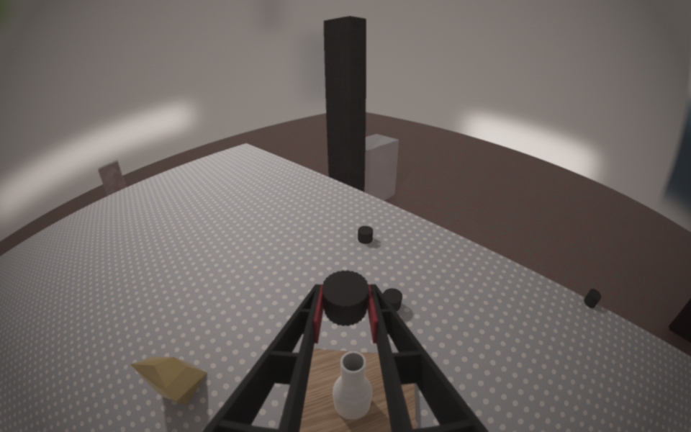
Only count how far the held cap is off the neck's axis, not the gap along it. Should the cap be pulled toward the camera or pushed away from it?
pulled

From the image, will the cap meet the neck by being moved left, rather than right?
No
